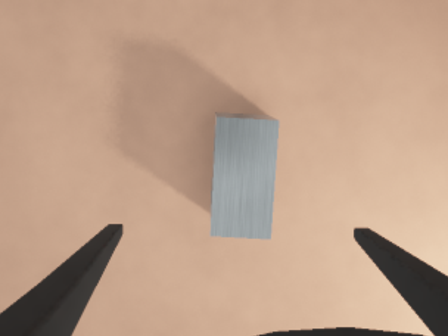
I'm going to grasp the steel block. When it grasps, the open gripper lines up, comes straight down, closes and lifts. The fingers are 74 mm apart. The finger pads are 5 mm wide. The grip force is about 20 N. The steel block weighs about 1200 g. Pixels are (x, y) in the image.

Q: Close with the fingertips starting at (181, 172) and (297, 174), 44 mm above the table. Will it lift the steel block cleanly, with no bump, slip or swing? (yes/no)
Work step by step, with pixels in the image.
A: Way in: clear.
The fingers overlap it by 6 mm from their tips.
Width at the pads: 38 mm
Once gripped, the pads press on it head-on.
Weight: about 1200 g
Center of mass: (241, 171), 3 mm horizontally from the middle of where it's gripped
The pads can hold that.
Answer: yes
